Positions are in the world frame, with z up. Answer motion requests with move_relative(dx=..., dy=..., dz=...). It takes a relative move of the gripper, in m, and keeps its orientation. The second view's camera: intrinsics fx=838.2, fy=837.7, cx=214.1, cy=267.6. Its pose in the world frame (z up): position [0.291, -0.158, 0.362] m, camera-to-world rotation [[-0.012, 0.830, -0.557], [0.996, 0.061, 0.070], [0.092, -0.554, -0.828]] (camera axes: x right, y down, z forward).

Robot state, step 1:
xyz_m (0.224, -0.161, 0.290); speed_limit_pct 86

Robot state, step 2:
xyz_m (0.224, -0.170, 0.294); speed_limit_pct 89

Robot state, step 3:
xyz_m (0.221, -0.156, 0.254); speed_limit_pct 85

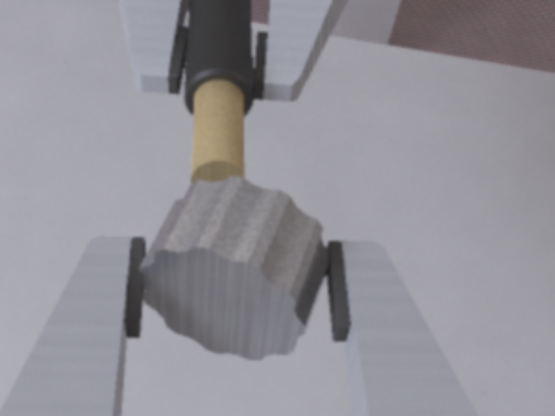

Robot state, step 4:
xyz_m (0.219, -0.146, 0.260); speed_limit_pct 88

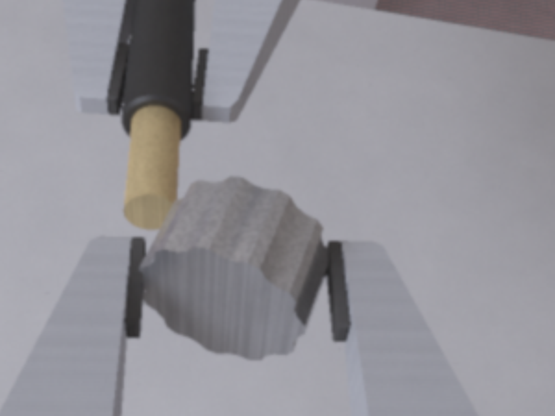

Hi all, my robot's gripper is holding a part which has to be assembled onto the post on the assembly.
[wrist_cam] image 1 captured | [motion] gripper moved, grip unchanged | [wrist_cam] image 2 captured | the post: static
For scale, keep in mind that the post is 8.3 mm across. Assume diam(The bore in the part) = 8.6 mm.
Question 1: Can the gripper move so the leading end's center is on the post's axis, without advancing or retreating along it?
move_relative(dx=0.000, dy=-0.015, dz=-0.001)
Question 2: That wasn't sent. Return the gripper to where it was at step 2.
move_relative(dx=0.005, dy=-0.024, dz=0.034)
